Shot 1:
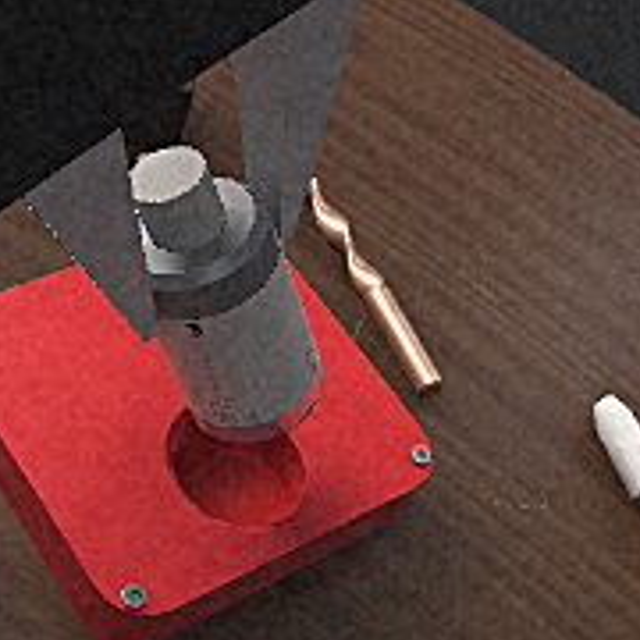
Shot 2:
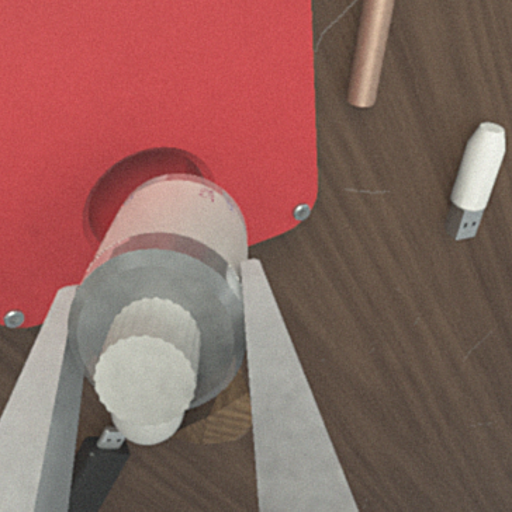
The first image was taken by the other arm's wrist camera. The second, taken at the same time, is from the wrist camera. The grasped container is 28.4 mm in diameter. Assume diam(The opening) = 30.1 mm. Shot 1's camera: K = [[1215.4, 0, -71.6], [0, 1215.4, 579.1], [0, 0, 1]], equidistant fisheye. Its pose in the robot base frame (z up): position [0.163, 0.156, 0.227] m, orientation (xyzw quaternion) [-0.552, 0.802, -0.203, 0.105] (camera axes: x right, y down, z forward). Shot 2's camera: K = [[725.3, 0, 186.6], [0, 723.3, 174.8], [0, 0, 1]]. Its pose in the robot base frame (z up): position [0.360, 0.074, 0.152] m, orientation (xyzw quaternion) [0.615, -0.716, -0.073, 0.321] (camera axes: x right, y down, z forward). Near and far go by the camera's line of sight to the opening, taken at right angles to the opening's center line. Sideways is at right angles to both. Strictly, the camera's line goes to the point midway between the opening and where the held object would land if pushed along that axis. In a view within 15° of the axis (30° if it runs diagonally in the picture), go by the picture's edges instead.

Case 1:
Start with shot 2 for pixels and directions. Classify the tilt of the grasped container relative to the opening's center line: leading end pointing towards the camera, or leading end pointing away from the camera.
Away
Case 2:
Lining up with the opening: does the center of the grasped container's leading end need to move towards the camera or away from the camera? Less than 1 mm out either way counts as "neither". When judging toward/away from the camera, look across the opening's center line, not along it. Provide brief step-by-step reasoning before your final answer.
Shot 2: leading end at (181, 234), opening at (151, 209)
Shot 1: leading end at (258, 392), opening at (242, 460)
Let g be the gap along the axis, d the offset away from shot 2's camera, and s the offset to the right in shot 2
s ≈ 2.7 mm
In shot 2 it looks 8.0 mm out along the axis: 0.63 g + 0.78 d - 0.01 s = 8.0
In shot 1 it looks -3.5 mm across the axis (right is positive): 0.96 d + 0.27 s = -3.5
Solving: g = 18.2 mm, d = -4.4 mm
Answer: Away
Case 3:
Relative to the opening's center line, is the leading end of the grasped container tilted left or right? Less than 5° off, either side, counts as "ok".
Right
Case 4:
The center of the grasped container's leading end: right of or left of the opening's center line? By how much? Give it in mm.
2.7 mm right
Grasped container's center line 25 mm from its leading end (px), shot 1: (224, 309)
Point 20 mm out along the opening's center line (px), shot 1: (269, 408)
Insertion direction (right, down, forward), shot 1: [-0.06, 0.44, 0.90]
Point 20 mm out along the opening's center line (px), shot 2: (181, 258)
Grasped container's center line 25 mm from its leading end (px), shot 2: (169, 281)
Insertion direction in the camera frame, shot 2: [-0.37, -0.50, 0.78]
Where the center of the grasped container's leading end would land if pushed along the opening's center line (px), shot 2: (153, 191)
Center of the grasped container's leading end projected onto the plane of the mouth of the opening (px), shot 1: (234, 440)
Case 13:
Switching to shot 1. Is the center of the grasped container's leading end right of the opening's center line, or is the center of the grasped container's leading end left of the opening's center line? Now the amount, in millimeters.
3.5 mm left
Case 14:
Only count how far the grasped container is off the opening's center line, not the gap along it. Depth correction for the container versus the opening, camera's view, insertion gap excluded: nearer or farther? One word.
nearer
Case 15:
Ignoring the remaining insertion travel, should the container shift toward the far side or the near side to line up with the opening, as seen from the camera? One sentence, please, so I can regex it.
It should shift toward the near side.
